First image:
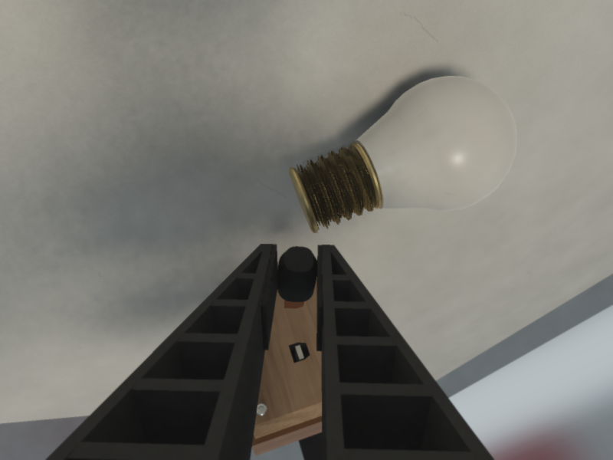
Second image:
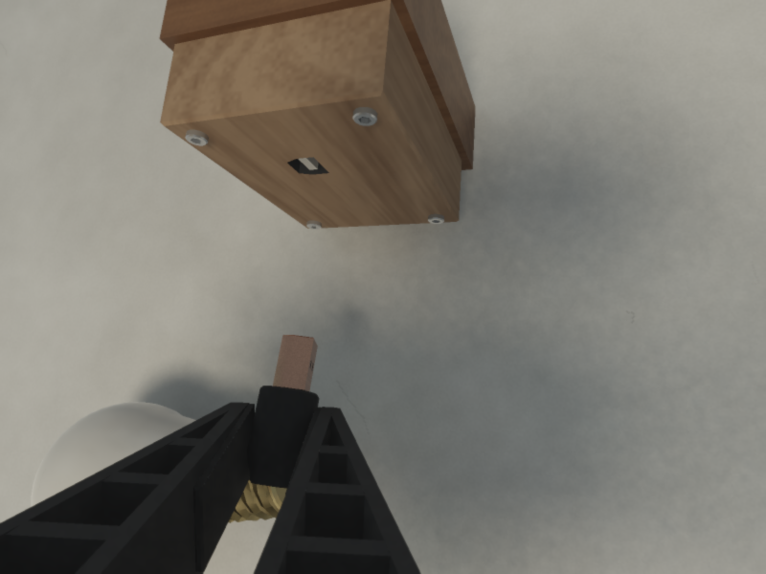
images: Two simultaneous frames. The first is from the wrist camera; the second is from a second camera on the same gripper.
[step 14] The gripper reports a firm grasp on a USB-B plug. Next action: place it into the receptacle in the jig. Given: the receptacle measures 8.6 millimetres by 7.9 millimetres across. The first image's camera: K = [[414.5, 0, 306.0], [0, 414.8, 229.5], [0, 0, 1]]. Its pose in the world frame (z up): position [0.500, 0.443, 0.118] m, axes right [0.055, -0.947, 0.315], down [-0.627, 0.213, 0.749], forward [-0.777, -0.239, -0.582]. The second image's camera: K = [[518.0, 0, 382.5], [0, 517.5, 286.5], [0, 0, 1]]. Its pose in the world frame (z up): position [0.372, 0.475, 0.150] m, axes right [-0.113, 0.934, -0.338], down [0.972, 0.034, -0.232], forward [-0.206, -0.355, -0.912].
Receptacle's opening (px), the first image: (299,351)
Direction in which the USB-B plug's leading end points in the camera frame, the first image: [-0.07, 0.53, 0.84]
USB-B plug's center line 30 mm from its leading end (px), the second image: (274,475)
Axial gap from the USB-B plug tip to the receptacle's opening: 41.2 mm
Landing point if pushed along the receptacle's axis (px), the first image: (294,342)
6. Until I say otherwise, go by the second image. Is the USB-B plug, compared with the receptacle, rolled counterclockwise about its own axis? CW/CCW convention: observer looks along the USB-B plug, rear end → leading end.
No
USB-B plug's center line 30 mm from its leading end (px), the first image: (298,261)
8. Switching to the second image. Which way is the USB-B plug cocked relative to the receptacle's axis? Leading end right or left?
Right
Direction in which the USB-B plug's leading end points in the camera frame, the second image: [0.13, -0.94, 0.31]
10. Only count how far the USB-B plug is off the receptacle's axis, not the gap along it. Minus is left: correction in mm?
-3.1 mm
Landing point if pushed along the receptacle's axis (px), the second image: (319,174)
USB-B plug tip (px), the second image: (300,339)
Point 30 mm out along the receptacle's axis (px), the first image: (300,321)
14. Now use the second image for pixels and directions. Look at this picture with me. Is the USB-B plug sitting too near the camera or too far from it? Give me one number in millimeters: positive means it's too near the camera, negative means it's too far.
-3.5 mm
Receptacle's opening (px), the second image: (307,166)
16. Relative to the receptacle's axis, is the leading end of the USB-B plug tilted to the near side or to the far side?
Far side
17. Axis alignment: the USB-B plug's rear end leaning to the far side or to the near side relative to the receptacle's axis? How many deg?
Near side, 5 degrees
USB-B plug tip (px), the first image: (294,298)
